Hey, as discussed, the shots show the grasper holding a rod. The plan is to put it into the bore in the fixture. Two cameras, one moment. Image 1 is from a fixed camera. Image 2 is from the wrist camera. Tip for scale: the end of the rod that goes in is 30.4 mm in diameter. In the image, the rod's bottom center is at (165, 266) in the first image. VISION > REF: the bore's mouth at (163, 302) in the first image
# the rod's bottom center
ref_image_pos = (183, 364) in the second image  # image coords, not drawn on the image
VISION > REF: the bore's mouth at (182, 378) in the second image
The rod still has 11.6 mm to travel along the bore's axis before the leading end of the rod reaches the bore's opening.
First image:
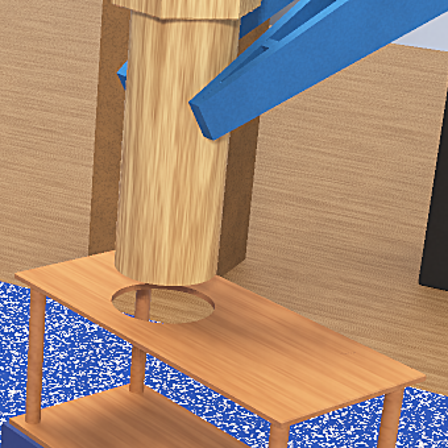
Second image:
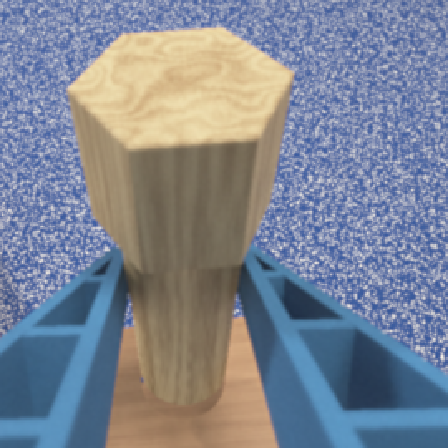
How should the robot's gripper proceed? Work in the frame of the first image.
It's lined up and straight, so push it straight in.
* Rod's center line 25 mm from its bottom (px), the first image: (171, 186)
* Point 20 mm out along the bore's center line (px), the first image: (168, 240)
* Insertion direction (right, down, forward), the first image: [-0.03, 0.92, 0.40]
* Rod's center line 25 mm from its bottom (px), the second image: (183, 327)
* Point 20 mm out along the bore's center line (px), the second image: (182, 352)
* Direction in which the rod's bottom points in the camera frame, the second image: [0.02, 0.62, 0.79]
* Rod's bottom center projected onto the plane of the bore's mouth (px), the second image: (183, 378)
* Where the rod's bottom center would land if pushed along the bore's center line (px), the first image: (162, 302)
